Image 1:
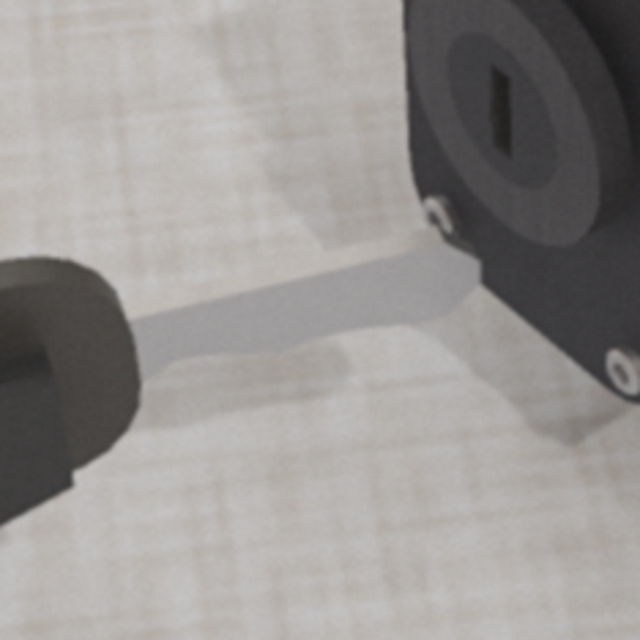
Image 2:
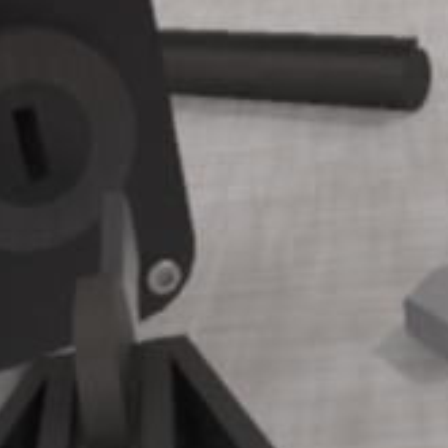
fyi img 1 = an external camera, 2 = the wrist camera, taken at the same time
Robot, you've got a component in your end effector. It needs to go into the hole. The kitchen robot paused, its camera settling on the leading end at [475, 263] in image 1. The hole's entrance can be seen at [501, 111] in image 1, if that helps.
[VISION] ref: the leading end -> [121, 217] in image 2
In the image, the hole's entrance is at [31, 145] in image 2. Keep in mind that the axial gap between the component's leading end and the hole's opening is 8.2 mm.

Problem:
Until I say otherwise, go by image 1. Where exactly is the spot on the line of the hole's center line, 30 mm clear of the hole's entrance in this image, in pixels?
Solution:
[218, 266]
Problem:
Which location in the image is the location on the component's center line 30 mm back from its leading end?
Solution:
[134, 347]
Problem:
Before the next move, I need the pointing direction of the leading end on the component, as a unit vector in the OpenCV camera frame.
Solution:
[0.94, -0.25, 0.23]
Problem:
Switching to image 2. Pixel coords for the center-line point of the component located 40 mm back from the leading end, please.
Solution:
[120, 405]
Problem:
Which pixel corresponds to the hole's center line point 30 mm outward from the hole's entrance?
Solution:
[124, 228]
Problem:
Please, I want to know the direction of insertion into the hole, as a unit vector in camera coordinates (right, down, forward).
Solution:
[-0.36, -0.42, 0.84]
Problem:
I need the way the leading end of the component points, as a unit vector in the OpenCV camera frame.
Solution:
[0.00, -0.52, 0.85]
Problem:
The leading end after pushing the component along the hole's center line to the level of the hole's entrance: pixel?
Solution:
[96, 195]
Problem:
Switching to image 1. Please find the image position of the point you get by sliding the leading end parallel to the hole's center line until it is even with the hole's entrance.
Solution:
[548, 222]
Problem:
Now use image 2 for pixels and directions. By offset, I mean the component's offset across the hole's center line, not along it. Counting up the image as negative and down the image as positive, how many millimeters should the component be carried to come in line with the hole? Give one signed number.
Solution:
-7.0 mm
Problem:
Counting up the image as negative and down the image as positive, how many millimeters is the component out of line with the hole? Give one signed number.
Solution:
+7.0 mm
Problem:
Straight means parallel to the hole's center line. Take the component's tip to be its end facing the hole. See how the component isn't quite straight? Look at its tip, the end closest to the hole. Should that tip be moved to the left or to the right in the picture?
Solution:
Left
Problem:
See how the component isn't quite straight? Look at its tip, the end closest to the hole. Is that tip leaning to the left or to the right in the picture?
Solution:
Right
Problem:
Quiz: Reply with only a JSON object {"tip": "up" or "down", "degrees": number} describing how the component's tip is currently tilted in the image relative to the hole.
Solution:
{"tip": "up", "degrees": 5}
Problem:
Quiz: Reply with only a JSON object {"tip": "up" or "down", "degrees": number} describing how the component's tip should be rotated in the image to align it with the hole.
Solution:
{"tip": "down", "degrees": 5}
